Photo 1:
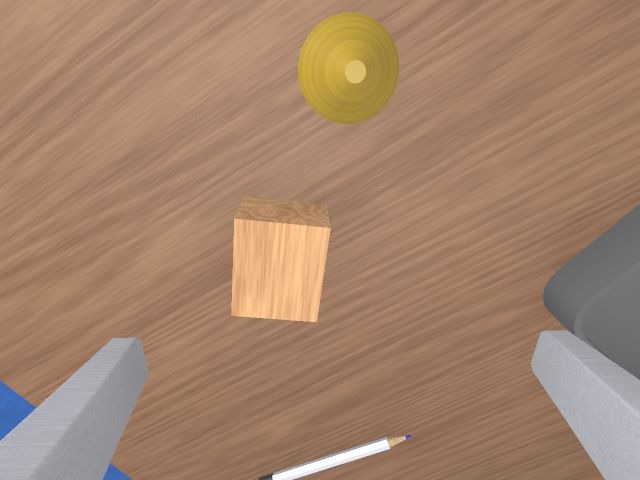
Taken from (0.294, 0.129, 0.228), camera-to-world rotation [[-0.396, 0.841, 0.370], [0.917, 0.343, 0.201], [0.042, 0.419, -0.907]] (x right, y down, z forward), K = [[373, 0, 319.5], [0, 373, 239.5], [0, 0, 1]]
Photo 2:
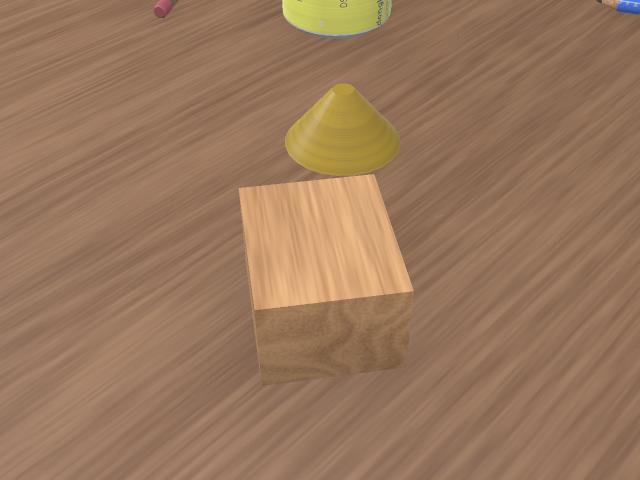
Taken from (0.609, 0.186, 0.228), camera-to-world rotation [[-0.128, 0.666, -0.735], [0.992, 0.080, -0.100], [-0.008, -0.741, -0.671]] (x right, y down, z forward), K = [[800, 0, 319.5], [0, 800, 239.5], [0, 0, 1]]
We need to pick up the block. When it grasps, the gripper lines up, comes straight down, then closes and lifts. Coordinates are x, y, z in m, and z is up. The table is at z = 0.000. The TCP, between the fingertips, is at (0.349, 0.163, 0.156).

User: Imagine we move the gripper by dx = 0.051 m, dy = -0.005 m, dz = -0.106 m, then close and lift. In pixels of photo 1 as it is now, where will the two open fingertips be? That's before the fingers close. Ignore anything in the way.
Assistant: (189, 286) and (365, 284)

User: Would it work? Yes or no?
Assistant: No

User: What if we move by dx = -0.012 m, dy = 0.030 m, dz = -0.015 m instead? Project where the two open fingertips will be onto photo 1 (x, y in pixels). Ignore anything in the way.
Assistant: (280, 317) and (611, 312)
